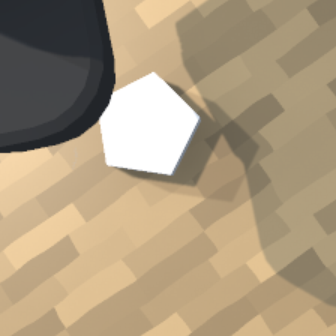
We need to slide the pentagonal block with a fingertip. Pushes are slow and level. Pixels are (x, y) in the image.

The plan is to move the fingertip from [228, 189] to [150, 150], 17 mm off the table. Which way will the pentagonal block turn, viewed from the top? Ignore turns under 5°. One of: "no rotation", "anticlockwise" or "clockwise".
clockwise
